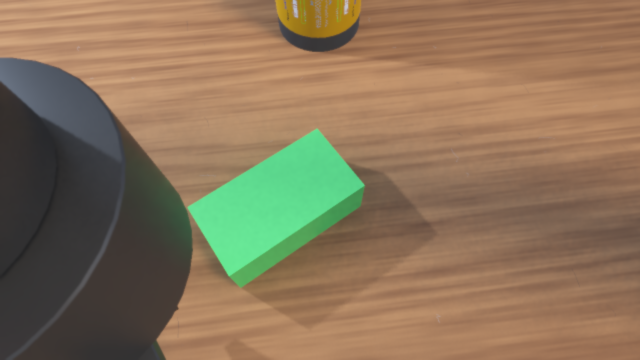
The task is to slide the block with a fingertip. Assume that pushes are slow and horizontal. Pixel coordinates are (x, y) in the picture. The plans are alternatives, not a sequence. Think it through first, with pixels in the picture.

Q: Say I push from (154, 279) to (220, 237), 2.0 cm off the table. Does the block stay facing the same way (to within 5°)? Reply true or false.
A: Center of mass: (279, 206)
Looking along the push, its line passes 0.2 cm left of the center of mass.
That leaves almost no lever to turn it.
Answer: true

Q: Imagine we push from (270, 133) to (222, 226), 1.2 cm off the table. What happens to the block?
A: Center of mass: (279, 206)
Looking along the push, its line passes 2.7 cm right of the center of mass.
Pushing on the right turns it counterclockwise.
Answer: It slides, and turns counterclockwise by about 20° (seen from above).
